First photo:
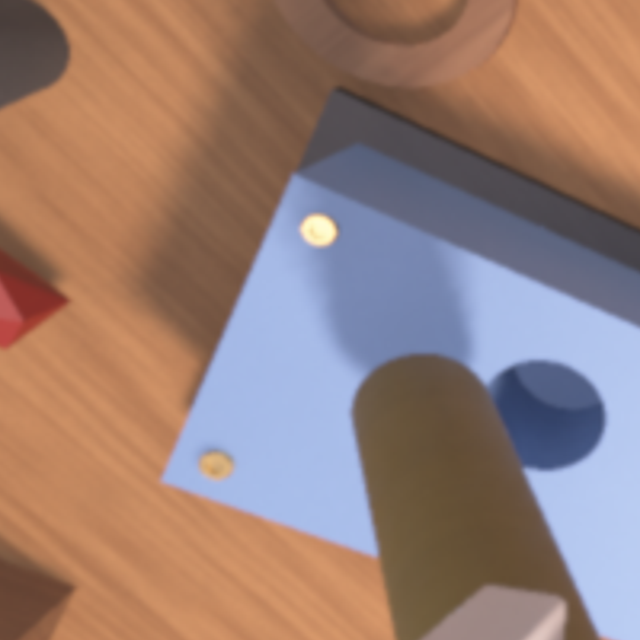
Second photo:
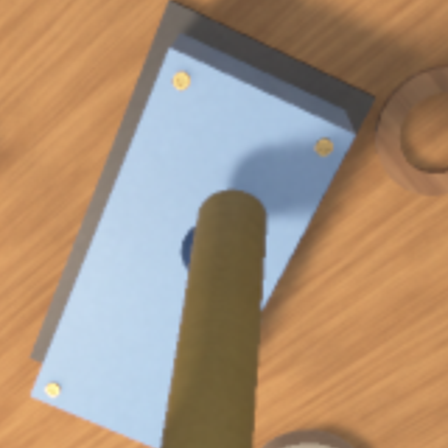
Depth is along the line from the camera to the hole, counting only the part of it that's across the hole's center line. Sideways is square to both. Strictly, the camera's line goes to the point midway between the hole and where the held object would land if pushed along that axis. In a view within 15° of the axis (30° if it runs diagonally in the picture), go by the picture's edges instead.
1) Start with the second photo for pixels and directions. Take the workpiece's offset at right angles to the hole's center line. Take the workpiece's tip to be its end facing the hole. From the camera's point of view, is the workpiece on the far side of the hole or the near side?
The near side
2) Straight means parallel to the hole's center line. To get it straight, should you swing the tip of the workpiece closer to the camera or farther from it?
farther
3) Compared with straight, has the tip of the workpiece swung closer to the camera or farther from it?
closer
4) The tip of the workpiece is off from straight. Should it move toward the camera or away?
away
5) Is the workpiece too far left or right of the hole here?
right
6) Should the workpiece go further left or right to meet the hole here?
left
